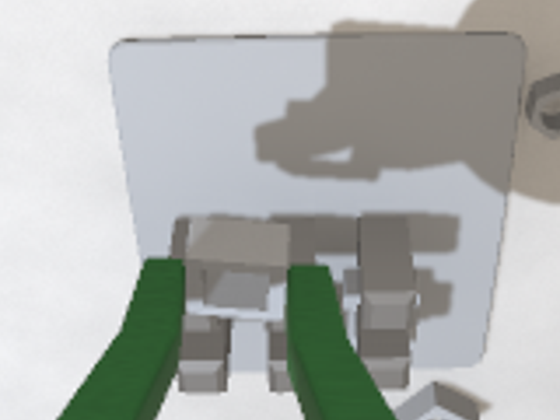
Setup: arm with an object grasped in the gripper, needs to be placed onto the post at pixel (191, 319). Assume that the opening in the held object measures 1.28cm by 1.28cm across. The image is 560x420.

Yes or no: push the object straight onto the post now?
No. Swing the object's rear end 12.2 degrees toward the viewer, pivoting on its leading end. Turn it 5.3 degrees anticlockwise, as seen from its rear end. Shift the object 8.8 mm to the left and 31.9 mm away from the viewer. Then guide it straight on.
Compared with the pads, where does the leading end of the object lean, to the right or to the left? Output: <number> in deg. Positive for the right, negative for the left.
2.8
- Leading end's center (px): (239, 248)
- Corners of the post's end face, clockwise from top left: (171, 307), (207, 307), (210, 331), (175, 331)
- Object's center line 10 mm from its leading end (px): (235, 290)
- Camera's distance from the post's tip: 22.1 cm
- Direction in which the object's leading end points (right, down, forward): [0.05, -0.75, 0.66]
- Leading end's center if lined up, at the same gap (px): (187, 350)
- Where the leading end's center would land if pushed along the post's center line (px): (241, 217)
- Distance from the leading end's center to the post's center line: 33.1 mm
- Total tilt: 12.2 degrees
